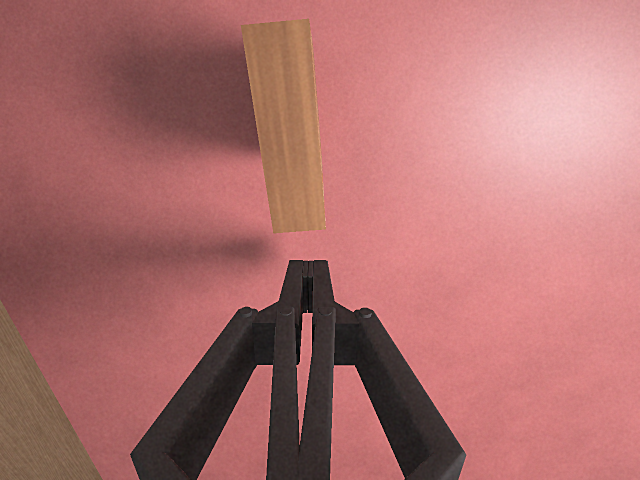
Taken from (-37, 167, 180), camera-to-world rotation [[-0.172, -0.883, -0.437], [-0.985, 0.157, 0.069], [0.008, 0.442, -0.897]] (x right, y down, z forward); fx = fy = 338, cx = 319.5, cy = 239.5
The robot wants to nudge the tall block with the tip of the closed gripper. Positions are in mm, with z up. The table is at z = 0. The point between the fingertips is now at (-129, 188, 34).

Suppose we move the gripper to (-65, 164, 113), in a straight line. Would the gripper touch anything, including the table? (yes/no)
yes
